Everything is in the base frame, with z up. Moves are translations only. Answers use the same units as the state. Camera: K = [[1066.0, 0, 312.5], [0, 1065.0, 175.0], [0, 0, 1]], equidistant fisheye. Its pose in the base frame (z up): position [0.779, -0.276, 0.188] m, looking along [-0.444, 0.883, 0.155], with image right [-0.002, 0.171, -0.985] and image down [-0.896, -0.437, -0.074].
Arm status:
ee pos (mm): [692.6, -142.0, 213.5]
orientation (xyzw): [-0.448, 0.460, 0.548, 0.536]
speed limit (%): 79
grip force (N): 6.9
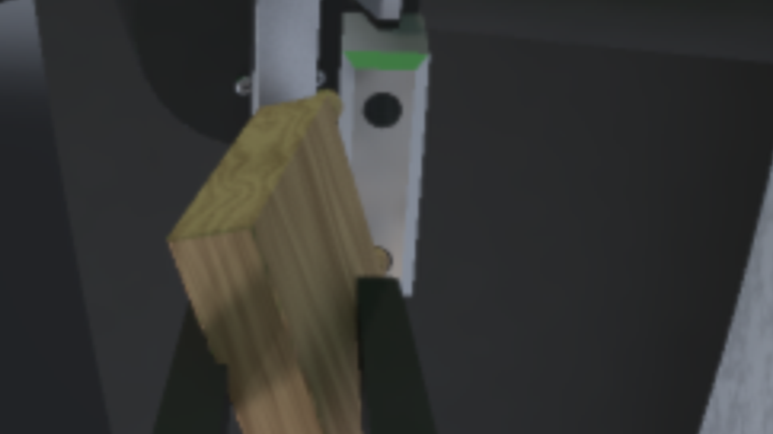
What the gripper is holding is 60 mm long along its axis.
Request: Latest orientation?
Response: [-0.448, 0.460, 0.548, 0.536]
